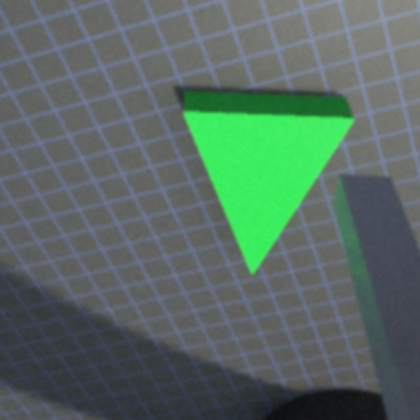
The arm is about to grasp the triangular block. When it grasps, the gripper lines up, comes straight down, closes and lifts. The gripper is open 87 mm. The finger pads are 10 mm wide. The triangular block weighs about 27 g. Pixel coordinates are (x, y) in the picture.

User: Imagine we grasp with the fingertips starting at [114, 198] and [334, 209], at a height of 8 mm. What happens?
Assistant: It's held firmly, and lifts cleanly.
